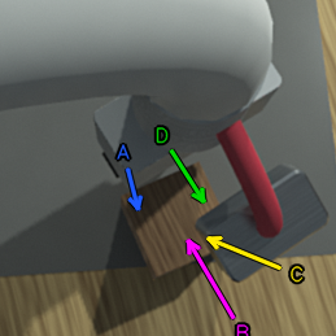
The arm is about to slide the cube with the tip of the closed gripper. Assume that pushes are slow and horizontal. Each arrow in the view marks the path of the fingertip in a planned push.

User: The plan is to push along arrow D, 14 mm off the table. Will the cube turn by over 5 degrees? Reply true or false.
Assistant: true
